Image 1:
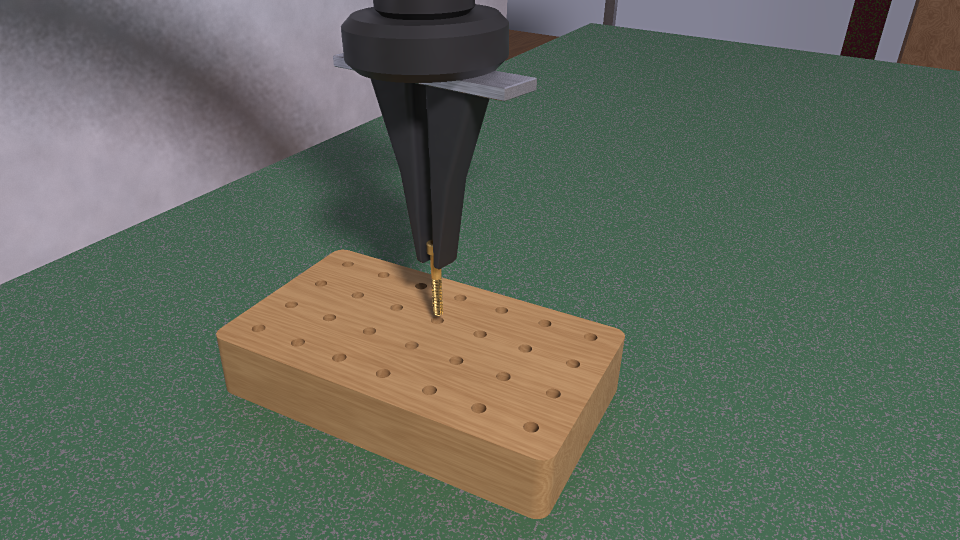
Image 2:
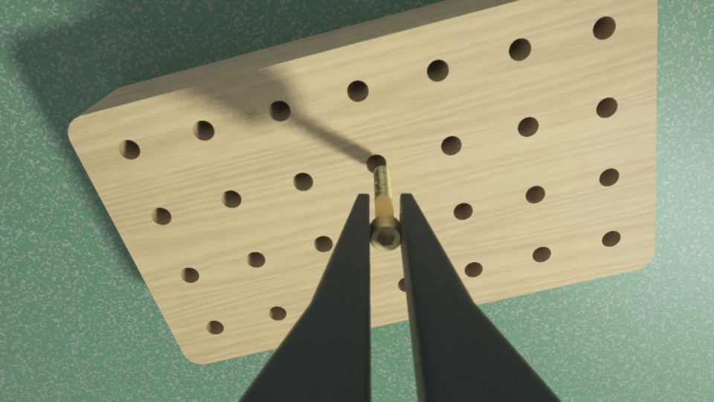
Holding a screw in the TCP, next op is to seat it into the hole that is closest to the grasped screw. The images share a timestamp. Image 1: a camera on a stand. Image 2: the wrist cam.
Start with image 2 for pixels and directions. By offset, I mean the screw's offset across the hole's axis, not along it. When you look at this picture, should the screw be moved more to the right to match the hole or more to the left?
left
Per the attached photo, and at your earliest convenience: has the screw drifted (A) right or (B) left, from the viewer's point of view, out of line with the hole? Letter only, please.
A
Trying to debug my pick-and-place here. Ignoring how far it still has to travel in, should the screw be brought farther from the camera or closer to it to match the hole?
Closer
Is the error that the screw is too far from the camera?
Yes
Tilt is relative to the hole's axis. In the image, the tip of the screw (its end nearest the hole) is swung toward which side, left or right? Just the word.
right
